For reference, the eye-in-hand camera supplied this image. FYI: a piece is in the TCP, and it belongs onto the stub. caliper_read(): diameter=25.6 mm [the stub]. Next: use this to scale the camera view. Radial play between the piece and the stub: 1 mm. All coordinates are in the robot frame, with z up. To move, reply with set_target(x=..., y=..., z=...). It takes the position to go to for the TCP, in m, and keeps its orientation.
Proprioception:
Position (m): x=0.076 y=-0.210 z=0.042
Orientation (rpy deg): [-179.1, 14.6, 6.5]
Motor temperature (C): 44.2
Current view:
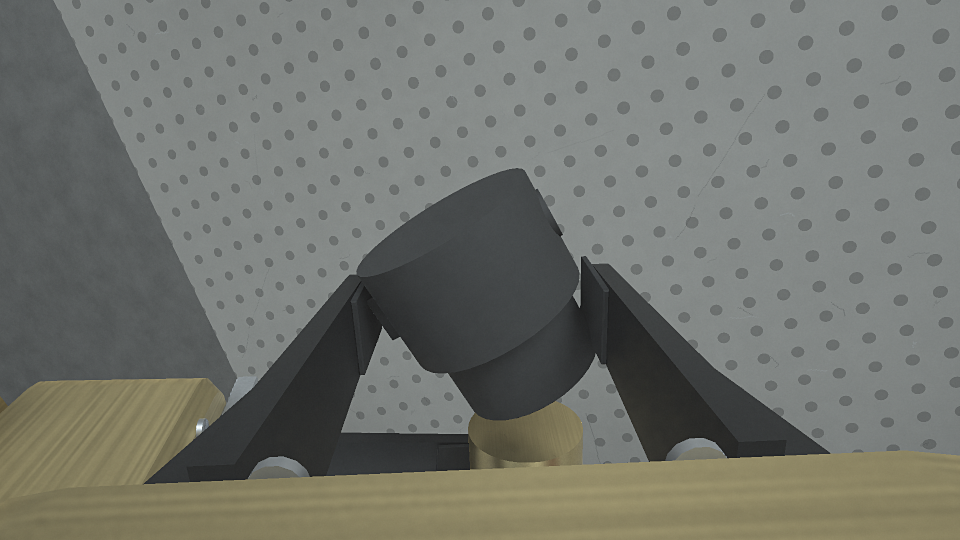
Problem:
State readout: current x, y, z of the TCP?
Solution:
x=0.076 y=-0.210 z=0.042
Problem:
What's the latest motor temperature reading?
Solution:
44.2 C
